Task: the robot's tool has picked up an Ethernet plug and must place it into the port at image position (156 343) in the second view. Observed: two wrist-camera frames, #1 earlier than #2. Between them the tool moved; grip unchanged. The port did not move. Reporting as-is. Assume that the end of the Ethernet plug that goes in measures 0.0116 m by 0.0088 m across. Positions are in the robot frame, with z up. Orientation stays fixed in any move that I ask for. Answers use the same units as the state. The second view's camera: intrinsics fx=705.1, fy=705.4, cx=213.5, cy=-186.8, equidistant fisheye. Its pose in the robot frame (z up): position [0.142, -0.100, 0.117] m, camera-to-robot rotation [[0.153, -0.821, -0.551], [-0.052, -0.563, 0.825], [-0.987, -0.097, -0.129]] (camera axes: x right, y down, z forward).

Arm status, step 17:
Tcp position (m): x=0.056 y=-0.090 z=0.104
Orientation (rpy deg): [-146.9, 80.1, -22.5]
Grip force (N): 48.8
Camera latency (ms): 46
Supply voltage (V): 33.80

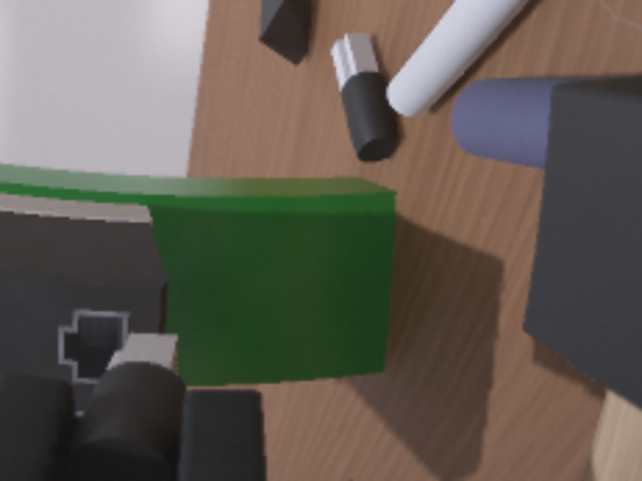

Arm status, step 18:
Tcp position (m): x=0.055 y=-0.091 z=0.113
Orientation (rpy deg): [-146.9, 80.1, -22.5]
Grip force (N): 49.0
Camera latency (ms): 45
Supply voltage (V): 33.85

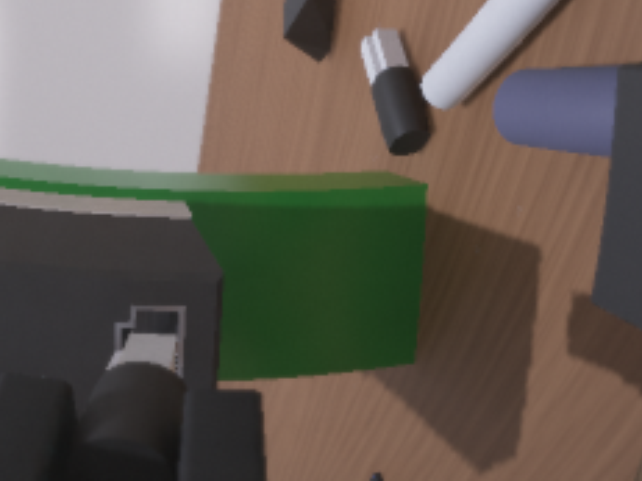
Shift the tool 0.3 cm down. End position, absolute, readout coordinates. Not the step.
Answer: x=0.055 y=-0.091 z=0.110
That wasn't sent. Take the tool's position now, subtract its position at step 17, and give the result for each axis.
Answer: x=-0.001 y=-0.001 z=0.009
